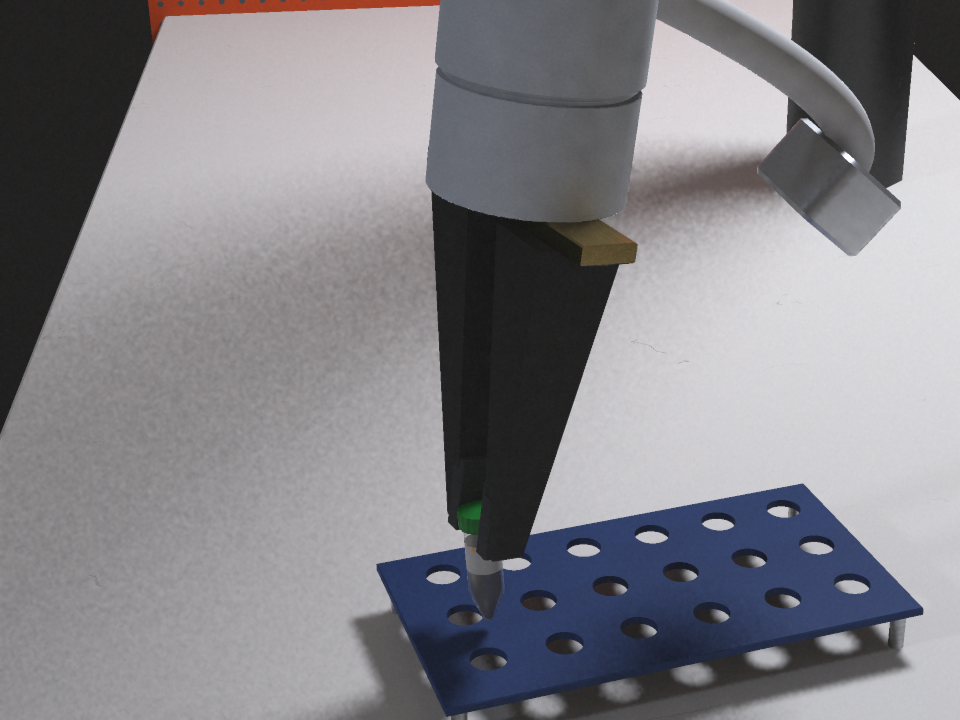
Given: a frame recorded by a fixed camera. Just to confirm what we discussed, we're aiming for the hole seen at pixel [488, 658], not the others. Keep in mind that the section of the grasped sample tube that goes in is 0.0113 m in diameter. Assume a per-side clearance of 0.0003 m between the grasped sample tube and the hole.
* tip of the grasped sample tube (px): (489, 619)
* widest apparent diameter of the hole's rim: 39 px
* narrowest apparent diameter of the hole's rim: 23 px
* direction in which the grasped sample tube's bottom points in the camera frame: [0.08, 0.94, 0.35]
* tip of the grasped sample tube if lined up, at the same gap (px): (488, 649)
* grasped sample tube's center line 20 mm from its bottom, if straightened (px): (487, 565)
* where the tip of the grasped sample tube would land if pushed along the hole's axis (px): (489, 628)

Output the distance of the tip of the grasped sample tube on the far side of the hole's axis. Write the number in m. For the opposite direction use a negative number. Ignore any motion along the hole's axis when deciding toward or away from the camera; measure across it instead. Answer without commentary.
0.0161

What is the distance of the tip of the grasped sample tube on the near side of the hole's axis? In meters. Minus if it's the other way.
-0.0161

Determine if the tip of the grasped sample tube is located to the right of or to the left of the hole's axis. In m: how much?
right, 0.0005 m

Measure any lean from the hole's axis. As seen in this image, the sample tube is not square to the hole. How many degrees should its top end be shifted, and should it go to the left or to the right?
3 degrees, to the right

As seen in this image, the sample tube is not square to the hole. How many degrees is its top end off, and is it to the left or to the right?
3 degrees, to the left

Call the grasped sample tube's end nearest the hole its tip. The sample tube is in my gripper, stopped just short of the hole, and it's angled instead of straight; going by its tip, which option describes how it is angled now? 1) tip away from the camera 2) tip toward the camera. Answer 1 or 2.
2

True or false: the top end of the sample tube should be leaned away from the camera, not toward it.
False
